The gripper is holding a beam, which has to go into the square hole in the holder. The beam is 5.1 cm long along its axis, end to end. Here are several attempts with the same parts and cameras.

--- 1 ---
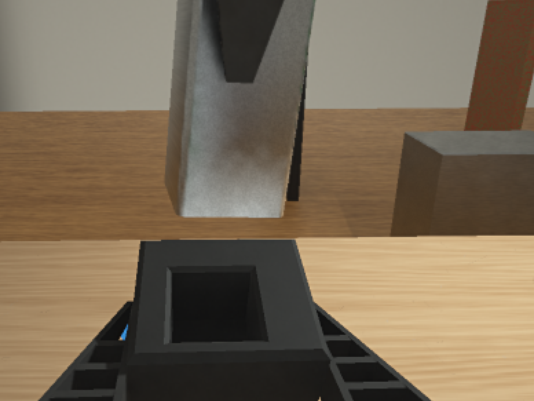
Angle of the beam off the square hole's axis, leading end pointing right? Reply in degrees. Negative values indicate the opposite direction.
-3
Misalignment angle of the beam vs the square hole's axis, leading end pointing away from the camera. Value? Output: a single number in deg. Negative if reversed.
-18
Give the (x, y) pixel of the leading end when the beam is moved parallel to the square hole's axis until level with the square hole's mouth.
(213, 301)

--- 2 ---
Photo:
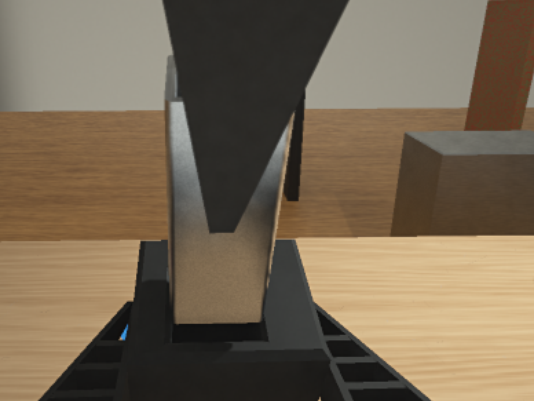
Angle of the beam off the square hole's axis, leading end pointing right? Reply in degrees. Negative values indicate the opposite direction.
0
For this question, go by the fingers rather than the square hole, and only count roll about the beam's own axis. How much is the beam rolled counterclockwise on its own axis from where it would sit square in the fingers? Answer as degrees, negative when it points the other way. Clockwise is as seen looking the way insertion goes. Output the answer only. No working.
0
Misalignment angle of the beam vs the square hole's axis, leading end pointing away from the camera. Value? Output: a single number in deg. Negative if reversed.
0
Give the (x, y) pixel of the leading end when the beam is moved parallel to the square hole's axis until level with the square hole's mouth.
(213, 301)
